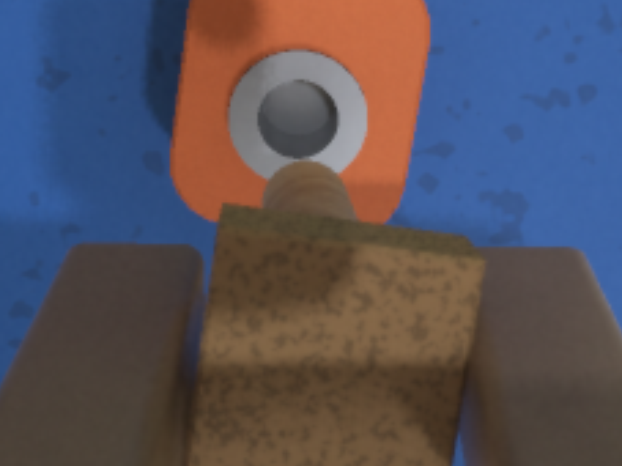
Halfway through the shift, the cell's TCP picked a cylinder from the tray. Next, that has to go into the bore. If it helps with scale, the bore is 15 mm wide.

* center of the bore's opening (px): [298, 119]
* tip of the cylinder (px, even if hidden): [305, 202]
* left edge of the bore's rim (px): [257, 119]
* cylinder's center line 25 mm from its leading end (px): [311, 239]
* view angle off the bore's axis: 13 degrees
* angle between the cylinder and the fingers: 14 degrees
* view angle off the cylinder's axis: 11 degrees
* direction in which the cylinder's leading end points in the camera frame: [-0.06, -0.09, 0.99]
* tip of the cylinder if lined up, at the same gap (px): [297, 177]
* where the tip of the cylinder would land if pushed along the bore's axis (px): [304, 140]
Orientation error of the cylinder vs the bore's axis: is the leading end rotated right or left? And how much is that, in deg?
2 degrees left
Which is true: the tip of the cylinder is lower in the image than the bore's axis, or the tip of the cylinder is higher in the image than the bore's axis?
lower
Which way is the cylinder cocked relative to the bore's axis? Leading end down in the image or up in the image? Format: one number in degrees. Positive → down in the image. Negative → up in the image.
7
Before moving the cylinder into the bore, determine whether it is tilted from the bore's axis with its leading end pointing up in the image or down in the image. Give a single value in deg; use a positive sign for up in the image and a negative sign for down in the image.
-7
